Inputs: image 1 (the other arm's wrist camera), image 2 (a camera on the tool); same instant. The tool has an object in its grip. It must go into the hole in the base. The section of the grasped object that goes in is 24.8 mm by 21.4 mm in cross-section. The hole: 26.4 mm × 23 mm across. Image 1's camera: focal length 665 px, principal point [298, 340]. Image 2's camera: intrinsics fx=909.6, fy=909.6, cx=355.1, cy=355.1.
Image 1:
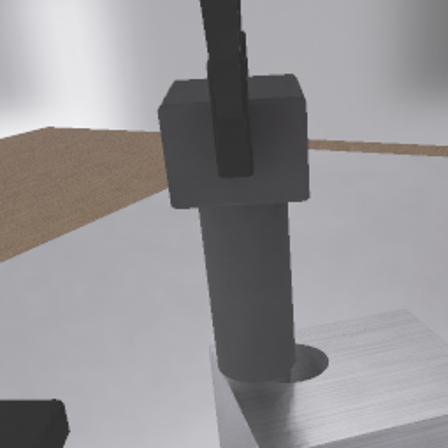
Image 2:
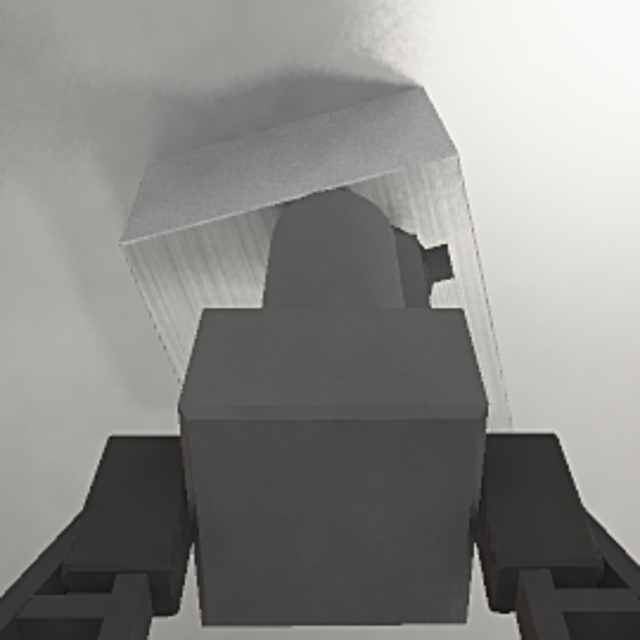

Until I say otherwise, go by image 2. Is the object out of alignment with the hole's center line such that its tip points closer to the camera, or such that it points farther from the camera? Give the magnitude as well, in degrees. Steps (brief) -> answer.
If it were straight, the object would be seen about 25° from end-on
It's seen about 24° from end-on
Its rear end leans 25 - 24 = 1° closer to the camera, so its tip points farther from the camera
=> 1° farther

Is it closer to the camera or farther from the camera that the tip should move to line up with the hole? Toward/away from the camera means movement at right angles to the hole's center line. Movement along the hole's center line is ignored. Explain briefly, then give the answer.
Image 2: tip at [333, 249], hole at [370, 281]
Image 1: tip at [256, 360], hole at [288, 362]
Let g be the gap along the axis, d the offset away from image 2's camera, and s the offset to the right in image 2
s ≈ -5.6 mm
In image 2 it looks -6.7 mm out along the axis: 0.45 g + 0.89 d + 0.03 s = -6.7
In image 1 it looks 0.9 mm out along the axis: 0.87 g + 0.09 d + 0.48 s = 0.9
Solving: g = 5.2 mm, d = -9.9 mm
=> Farther

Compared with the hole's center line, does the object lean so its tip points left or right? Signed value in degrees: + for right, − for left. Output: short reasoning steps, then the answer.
Tip at [333, 249]
50 mm back along its center line: [333, 415]
If it were straight, that would be at [355, 417]
The difference has a component of 21.1 px left
At about 8.08 px/mm, that's 21.1 / 8.08 = 2.6 mm
Its rear end leans asin(2.6 / 50) = 3° that way, so its tip points right
=> 3

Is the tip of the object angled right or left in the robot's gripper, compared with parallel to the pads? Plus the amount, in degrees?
0°

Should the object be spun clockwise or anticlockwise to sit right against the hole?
anticlockwise

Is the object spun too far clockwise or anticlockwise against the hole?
clockwise
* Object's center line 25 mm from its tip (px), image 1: [249, 277]
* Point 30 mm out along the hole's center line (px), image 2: [388, 369]
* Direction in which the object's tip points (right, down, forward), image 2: [-0.02, -0.51, 0.86]
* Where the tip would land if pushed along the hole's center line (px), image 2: [331, 236]
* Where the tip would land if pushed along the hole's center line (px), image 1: [258, 377]

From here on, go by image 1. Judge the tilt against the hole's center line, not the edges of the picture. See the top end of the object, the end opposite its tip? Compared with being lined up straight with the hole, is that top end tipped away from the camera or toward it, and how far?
Toward the camera, 3 degrees.

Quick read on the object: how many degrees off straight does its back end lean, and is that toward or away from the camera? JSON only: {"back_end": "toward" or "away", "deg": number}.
{"back_end": "toward", "deg": 3}
